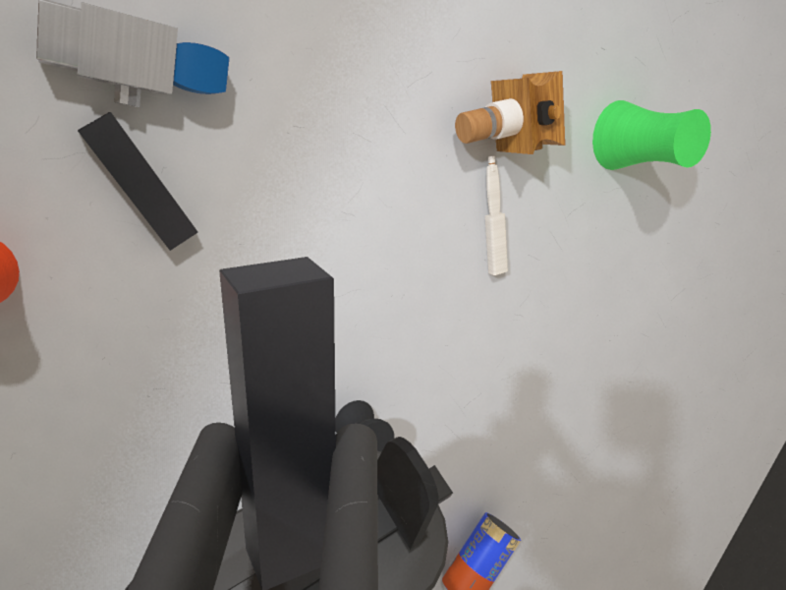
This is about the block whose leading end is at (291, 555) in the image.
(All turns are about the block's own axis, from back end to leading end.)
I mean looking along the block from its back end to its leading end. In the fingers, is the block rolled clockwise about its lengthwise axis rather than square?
No

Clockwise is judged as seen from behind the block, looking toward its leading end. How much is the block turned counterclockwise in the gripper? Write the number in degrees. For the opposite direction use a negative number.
28

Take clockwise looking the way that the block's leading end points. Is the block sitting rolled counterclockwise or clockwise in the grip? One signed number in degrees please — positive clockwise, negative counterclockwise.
-28
